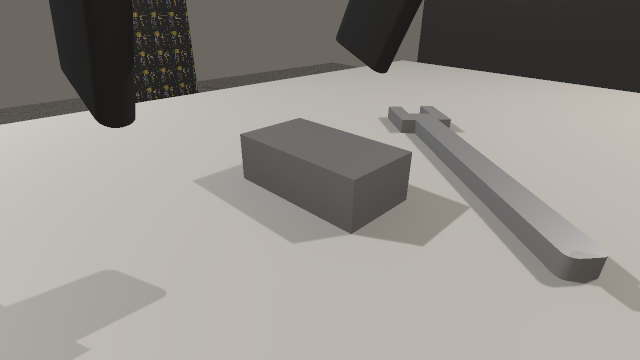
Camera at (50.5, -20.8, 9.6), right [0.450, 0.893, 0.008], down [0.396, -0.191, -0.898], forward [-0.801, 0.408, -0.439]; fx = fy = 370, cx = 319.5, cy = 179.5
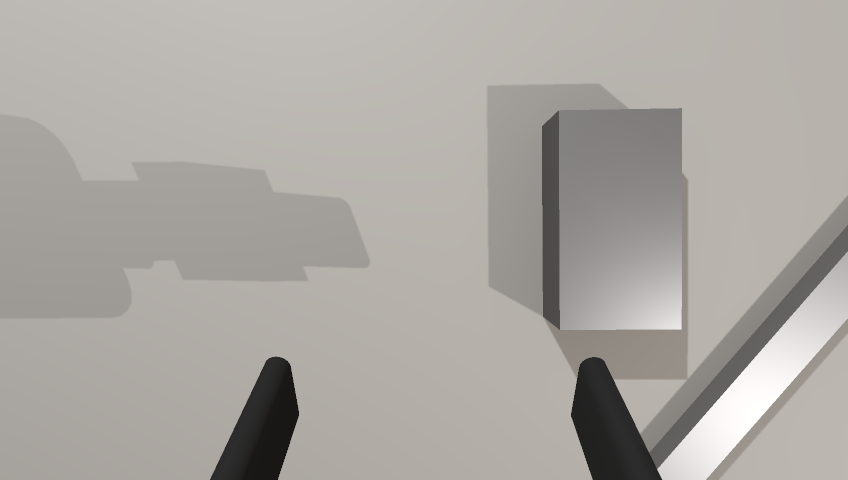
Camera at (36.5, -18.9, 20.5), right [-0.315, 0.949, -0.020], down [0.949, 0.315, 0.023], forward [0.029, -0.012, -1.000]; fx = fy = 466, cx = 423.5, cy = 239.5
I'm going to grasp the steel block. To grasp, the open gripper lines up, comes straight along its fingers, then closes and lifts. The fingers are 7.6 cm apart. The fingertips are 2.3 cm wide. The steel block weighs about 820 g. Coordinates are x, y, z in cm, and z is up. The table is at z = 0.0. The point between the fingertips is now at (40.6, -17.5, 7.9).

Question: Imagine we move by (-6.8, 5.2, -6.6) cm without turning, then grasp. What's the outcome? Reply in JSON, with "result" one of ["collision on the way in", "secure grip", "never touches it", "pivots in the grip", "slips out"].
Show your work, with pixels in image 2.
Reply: Open fingertips: (513, 218) and (700, 217)
Their height above the table: 1.3 cm
Way in: clear.
The fingers overlap it by 2.2 cm from their tips.
Width at the pads: 4.5 cm
Once gripped, the pads press on it head-on.
Weight: about 820 g
Center of mass: (606, 220)
The pads can hold that.
Answer: {"result": "secure grip"}
